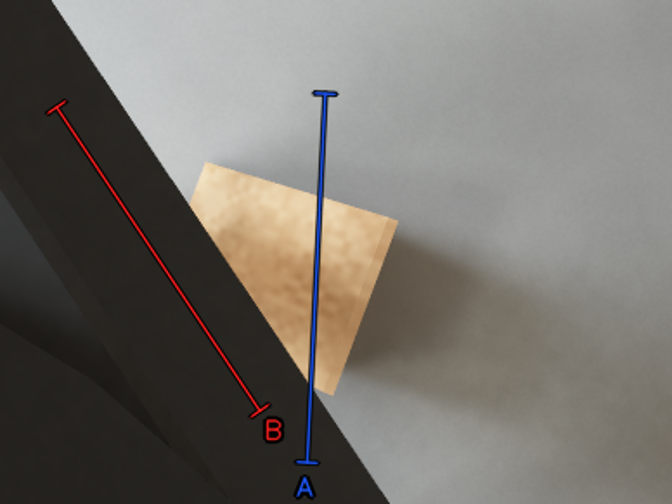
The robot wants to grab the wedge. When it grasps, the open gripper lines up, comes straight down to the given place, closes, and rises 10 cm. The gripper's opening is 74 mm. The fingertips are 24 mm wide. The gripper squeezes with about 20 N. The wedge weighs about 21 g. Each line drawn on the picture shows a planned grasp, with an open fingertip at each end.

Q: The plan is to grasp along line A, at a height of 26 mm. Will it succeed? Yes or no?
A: Yes
